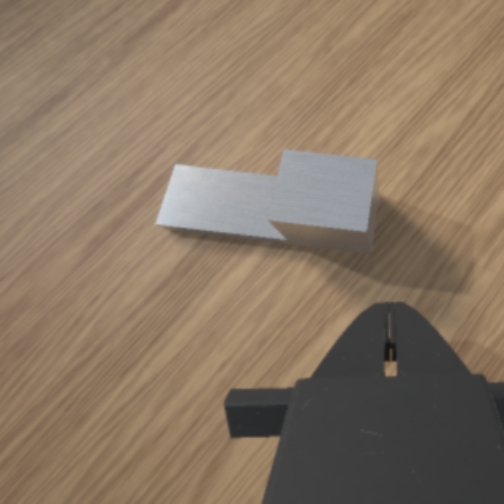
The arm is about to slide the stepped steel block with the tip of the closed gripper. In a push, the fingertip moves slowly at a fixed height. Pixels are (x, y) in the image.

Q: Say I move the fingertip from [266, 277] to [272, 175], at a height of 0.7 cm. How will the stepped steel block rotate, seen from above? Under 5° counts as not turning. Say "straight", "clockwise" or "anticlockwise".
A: clockwise
